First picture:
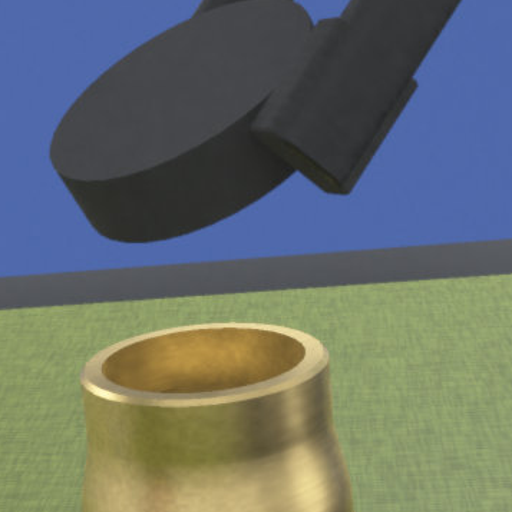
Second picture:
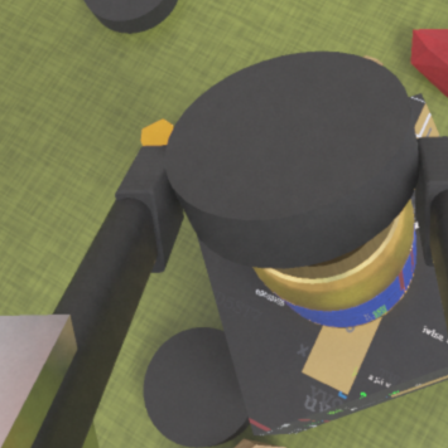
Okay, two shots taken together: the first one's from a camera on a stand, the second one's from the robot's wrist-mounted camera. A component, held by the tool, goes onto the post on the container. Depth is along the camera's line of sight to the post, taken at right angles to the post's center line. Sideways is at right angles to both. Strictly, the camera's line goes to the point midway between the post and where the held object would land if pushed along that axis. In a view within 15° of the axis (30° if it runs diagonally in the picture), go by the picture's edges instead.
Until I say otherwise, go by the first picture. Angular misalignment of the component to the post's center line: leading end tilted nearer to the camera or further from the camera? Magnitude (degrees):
further, 18 degrees
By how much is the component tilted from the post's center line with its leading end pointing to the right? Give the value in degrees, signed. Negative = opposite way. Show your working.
Leading end at (211, 149)
10 mm back along its center line: (188, 109)
If it were straight, that would be at (207, 99)
The difference has a component of 19.6 px to the left
At about 5.15 px/mm, that's 19.6 / 5.15 = 3.8 mm
Its back end leans asin(3.8 / 10) = 22° that way, so its leading end points to the right
Final answer: +22
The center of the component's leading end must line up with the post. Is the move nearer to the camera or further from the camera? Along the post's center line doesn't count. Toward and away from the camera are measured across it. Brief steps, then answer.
The first picture: leading end at (211, 149), post at (202, 358)
The second picture: leading end at (301, 176), post at (314, 196)
Let g be the gap along the axis, d the offset away from the first picture's camera, and s the offset to the right in the first picture
s ≈ 5.6 mm
In the first picture it looks 41.2 mm out along the axis: 0.95 g + 0.31 d = 41.2
In the second picture it looks 5.6 mm out along the axis: 0.31 g - 0.72 d - 0.62 s = 5.6
Solving: g = 41.6 mm, d = 5.3 mm
Final answer: nearer
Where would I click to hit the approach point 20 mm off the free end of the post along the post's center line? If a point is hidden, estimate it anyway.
(193, 264)
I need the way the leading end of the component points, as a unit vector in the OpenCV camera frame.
[0.51, 0.70, 0.50]
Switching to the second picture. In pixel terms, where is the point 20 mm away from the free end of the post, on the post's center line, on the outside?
(304, 175)
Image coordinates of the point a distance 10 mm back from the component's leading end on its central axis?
(291, 145)
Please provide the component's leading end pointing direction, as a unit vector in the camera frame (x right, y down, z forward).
[0.22, 0.72, 0.66]
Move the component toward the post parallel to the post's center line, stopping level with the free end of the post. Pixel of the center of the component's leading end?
(323, 220)
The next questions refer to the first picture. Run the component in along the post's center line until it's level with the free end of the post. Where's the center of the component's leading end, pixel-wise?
(229, 348)
